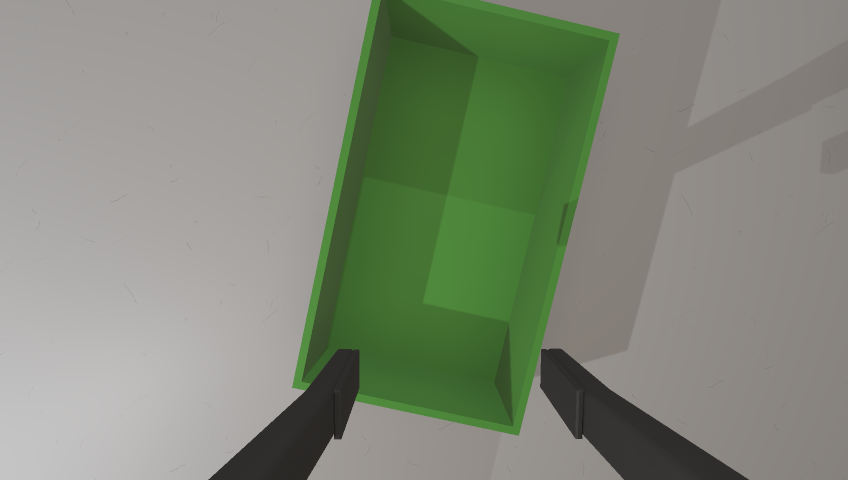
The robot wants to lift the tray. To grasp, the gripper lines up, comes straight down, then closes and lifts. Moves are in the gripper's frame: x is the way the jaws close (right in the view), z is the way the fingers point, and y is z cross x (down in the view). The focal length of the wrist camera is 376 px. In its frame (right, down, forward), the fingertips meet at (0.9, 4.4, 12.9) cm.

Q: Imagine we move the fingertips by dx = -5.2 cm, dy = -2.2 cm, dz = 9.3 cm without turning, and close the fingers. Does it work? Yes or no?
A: Yes

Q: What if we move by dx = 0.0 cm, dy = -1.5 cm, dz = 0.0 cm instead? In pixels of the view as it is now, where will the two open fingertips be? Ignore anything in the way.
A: (359, 325) and (541, 325)

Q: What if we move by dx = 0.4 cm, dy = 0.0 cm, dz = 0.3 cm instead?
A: (373, 365) and (549, 365)
